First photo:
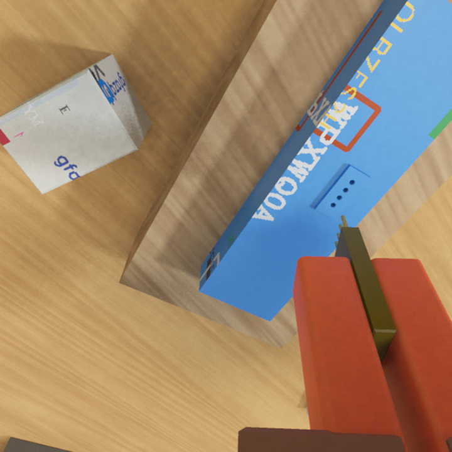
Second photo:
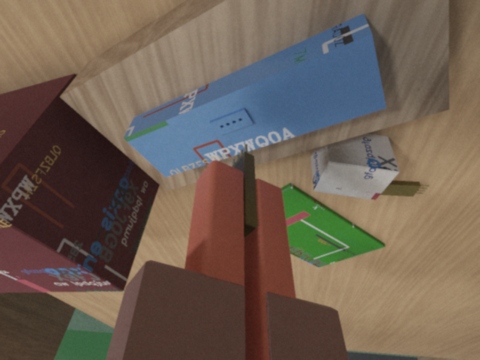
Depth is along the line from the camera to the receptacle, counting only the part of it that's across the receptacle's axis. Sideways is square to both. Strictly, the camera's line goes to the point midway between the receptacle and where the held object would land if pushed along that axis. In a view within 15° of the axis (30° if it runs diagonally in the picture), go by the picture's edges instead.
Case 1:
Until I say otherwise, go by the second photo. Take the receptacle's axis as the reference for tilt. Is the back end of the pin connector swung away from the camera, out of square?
No
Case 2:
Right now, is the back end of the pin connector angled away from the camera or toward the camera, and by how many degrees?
Toward the camera, 5 degrees
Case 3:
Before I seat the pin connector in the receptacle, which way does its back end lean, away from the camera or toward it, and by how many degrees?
Toward the camera, by 5 degrees.
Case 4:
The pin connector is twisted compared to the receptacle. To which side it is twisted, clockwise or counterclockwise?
Counterclockwise
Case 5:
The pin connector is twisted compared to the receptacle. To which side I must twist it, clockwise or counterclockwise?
Clockwise
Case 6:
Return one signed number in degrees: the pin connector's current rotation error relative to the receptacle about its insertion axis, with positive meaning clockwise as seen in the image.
-30
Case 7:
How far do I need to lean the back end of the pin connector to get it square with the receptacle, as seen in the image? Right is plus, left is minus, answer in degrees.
-5°
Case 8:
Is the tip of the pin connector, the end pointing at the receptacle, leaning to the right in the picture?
No
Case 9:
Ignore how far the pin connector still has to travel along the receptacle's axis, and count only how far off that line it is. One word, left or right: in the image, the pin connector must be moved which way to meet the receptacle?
left
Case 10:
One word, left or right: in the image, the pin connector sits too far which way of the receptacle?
right
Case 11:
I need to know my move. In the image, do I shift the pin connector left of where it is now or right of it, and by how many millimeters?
Left of it, 4.4 mm
